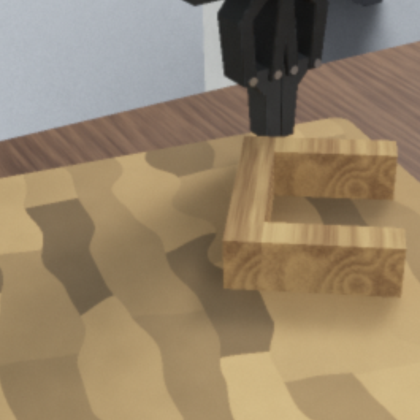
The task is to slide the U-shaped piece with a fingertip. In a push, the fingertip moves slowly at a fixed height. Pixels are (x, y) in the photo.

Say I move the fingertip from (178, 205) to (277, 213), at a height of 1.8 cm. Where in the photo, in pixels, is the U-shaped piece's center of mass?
(296, 208)

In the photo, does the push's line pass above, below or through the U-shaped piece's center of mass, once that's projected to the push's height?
Below it

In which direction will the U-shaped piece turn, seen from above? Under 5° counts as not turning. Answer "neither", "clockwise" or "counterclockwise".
counterclockwise
